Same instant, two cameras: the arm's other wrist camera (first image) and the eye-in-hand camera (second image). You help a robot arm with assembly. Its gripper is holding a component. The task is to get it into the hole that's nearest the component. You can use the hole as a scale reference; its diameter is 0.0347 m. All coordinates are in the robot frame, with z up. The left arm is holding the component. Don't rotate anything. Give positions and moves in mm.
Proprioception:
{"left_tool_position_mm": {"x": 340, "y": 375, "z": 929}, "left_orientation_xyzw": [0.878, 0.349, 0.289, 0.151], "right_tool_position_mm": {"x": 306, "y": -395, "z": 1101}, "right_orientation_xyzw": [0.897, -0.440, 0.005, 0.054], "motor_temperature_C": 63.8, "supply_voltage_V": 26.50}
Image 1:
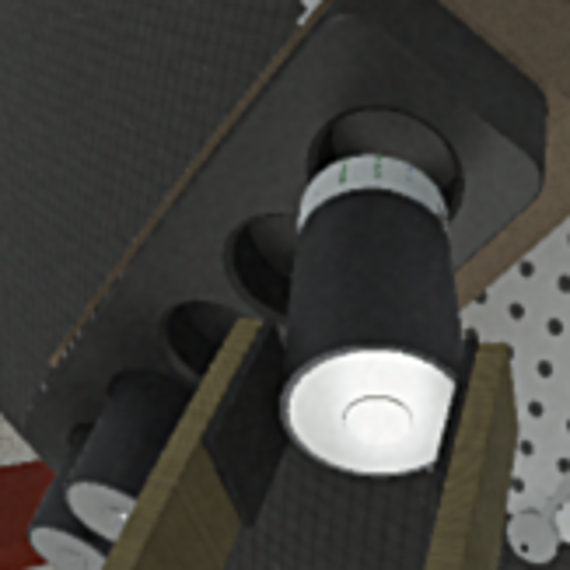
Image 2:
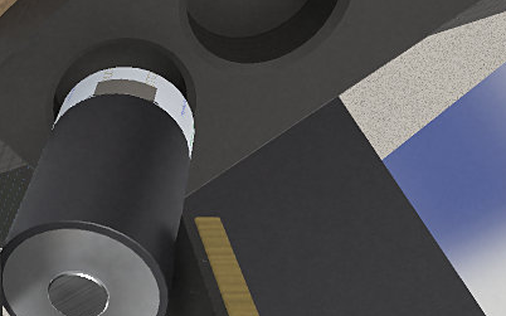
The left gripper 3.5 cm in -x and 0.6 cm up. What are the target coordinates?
{"x": 305, "y": 375, "z": 935}
